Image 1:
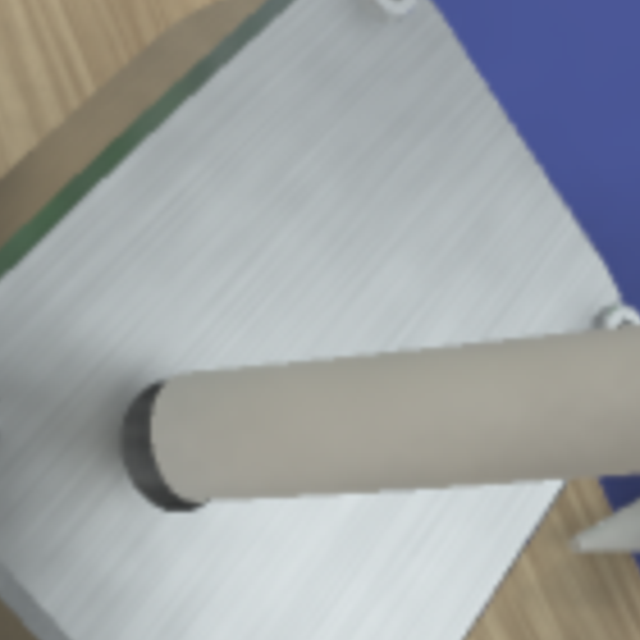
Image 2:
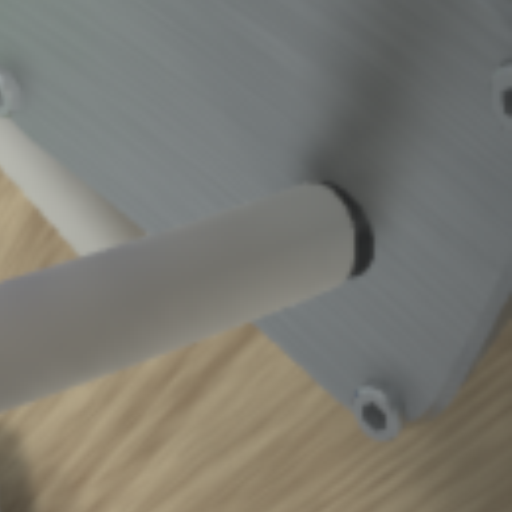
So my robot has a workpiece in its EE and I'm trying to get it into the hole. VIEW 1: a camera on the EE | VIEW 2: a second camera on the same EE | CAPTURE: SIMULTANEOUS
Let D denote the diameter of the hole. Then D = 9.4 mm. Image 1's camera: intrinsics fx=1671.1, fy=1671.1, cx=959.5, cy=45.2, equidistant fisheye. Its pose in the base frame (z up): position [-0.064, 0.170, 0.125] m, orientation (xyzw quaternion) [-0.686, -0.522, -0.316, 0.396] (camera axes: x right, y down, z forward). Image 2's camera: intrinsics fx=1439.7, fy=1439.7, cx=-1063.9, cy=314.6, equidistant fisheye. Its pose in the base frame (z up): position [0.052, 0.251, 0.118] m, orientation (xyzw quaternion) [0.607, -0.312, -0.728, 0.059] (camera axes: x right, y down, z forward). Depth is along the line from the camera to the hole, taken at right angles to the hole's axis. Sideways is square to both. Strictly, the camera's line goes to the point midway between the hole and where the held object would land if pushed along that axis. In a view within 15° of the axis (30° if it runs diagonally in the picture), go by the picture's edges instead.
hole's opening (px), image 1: [176, 446]
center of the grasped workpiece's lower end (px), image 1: [192, 436]
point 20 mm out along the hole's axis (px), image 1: [344, 432]
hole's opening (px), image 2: [333, 229]
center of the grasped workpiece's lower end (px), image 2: [318, 236]
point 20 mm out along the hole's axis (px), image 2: [214, 358]
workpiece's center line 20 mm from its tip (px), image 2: [173, 288]
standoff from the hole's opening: 1.6 mm
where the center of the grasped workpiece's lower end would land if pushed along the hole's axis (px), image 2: [327, 226]
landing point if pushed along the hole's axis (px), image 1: [180, 437]
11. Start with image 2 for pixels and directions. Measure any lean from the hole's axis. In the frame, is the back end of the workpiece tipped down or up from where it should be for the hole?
up
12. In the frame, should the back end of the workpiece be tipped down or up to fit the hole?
down
